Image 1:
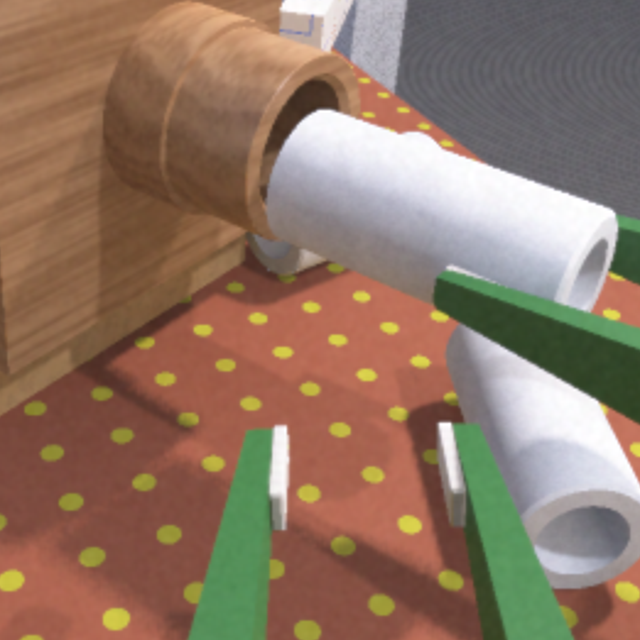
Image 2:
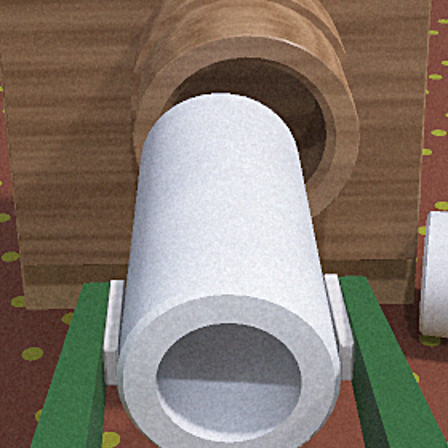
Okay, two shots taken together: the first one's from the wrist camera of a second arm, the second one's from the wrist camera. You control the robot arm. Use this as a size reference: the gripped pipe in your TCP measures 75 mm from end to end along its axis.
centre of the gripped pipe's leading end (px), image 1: (308, 175)
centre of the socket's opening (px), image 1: (307, 149)
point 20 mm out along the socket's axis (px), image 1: (372, 174)
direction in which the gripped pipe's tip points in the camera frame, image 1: [-0.81, -0.35, 0.47]
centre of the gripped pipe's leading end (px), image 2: (219, 166)
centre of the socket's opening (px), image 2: (245, 141)
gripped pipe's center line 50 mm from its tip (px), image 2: (224, 293)
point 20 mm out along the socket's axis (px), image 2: (249, 182)
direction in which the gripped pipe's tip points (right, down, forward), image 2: [0.03, -0.38, 0.92]
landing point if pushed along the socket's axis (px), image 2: (219, 156)
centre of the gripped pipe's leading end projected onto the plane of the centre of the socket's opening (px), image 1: (292, 169)

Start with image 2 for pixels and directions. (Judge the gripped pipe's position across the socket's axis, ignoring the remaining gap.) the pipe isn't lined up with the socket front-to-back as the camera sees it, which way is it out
back, away from the camera

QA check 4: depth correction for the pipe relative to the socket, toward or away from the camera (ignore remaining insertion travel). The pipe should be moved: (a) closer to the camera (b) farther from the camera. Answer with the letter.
a

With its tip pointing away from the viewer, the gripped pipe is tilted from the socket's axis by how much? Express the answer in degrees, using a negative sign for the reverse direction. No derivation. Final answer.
0

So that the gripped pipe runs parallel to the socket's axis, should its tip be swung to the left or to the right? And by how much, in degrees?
0 deg

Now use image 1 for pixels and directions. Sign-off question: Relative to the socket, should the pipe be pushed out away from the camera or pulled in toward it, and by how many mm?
Out away from the camera, 3.4 mm

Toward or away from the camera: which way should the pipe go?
Away from the camera
